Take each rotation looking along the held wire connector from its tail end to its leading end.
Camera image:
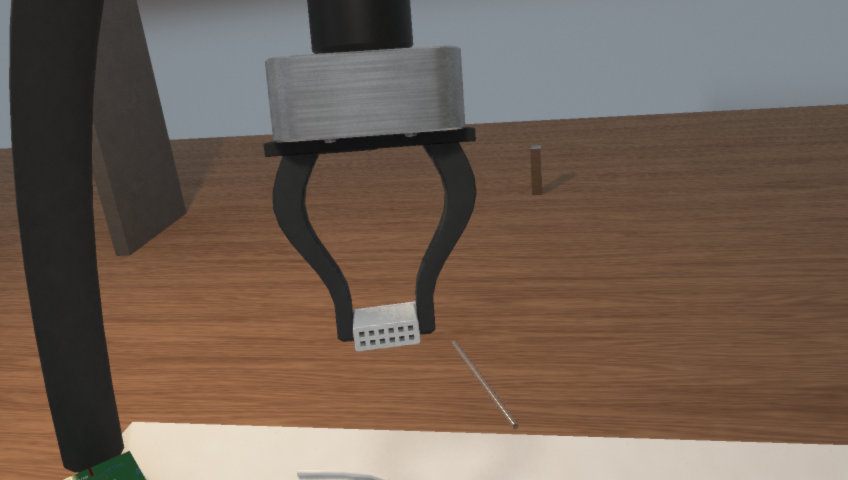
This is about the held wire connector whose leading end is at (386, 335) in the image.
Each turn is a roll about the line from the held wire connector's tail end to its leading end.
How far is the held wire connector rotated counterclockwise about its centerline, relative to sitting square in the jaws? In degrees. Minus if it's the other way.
-2.4
